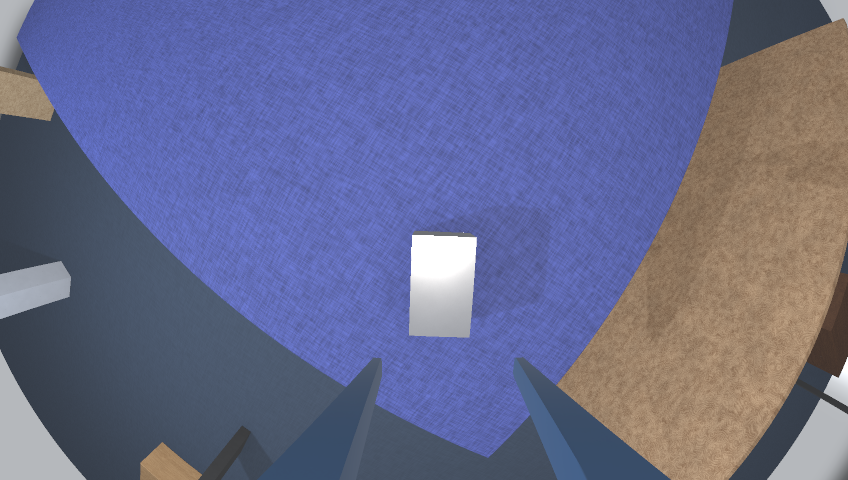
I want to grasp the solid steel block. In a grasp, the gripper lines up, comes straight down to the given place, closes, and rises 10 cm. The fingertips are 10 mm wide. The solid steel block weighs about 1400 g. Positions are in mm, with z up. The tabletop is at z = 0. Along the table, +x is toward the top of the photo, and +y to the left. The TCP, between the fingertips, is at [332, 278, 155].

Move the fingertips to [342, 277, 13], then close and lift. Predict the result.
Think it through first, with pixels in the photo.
Open fingertips: [405, 279] and [476, 279]
Their height above the table: 13 mm
Way in: clear.
The fingers overlap it by 28 mm from their tips.
Width at the pads: 50 mm
Once gripped, the pads press on it head-on.
Weight: about 1400 g
Center of mass: [441, 282], 1 mm horizontally from the middle of where it's gripped
The pads can hold that.
Answer: It's held firmly, and lifts cleanly.

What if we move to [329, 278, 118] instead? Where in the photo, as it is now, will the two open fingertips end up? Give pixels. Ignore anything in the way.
[390, 341] and [498, 341]

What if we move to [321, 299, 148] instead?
[344, 375] and [468, 379]
